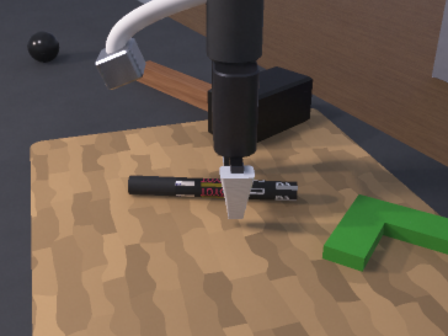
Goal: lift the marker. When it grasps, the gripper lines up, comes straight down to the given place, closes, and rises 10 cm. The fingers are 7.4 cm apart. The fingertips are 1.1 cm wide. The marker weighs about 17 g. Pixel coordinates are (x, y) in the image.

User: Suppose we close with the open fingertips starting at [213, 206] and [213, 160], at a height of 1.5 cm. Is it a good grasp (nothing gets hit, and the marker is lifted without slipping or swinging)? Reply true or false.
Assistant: false
